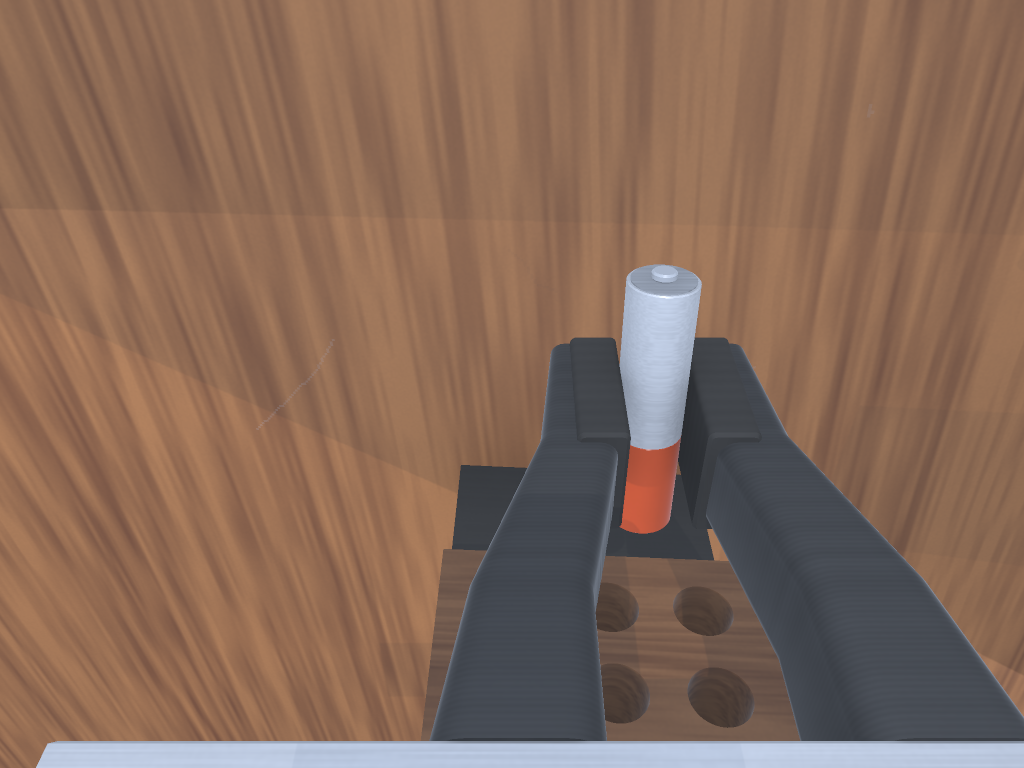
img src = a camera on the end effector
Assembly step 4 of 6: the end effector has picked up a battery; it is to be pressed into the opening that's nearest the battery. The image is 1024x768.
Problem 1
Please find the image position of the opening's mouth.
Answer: (609, 606)
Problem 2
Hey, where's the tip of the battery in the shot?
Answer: (639, 513)
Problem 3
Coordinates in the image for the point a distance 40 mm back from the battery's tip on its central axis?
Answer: (661, 304)
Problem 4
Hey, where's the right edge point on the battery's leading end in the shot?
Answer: (668, 518)
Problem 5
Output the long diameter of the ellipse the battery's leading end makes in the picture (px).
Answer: 60 px
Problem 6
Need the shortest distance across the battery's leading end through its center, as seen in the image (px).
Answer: 40 px
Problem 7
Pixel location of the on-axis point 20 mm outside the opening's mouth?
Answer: (622, 531)
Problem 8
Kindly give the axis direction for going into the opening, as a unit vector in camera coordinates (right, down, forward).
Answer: [-0.05, 0.80, 0.60]
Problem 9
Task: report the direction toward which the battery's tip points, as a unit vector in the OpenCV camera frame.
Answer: [0.00, 0.84, 0.55]
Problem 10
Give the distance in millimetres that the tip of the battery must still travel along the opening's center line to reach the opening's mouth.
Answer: 22 mm
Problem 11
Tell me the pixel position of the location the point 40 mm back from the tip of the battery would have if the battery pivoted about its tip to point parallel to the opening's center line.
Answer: (678, 313)
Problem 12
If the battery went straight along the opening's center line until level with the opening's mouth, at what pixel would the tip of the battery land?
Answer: (622, 596)
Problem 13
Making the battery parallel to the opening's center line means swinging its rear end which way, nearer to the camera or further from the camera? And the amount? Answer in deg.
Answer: nearer, 2.8°
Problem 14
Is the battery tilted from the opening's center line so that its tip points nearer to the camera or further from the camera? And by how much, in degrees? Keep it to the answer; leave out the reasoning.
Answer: nearer, 2.8°
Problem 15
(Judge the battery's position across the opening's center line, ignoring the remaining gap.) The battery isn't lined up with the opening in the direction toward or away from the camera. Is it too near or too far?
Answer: Too far
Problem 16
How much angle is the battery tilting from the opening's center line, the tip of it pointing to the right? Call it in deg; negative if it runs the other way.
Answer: 3.6
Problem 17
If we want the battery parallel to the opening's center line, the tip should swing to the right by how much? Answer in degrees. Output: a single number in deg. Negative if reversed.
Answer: -3.6
